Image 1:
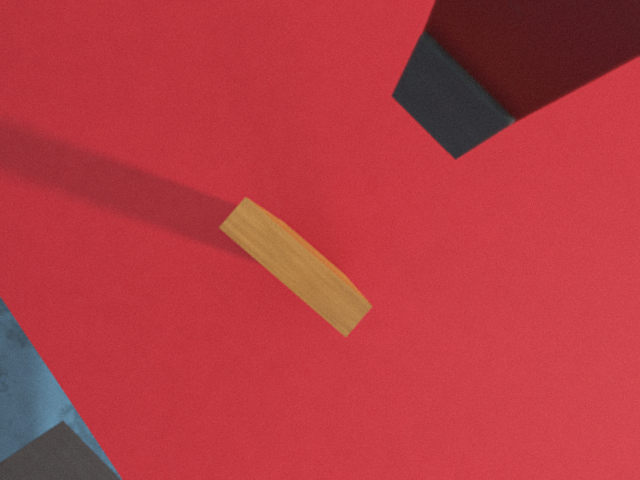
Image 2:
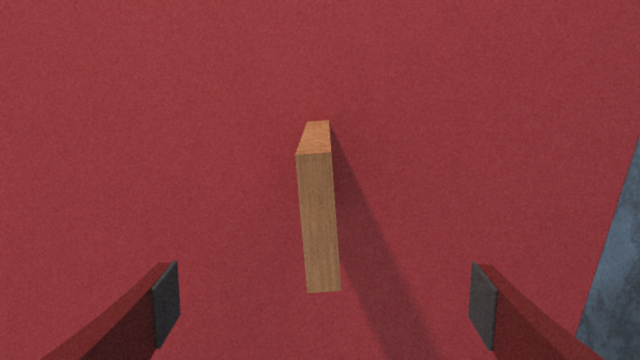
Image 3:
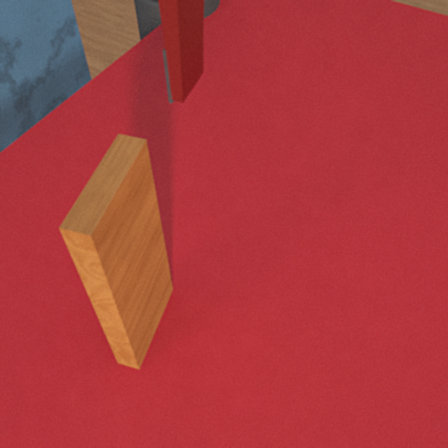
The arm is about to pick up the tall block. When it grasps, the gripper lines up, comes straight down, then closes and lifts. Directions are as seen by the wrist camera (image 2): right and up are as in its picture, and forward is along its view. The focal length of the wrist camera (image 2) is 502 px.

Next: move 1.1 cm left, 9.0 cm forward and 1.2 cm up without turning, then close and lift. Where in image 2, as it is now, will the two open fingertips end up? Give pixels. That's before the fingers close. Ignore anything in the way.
[210, 218] and [385, 218]

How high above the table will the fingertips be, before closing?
9.1 cm

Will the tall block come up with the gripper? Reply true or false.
true

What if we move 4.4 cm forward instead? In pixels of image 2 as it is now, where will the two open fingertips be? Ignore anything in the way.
[213, 261] and [433, 262]

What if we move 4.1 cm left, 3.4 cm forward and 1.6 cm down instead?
[87, 314] and [318, 315]
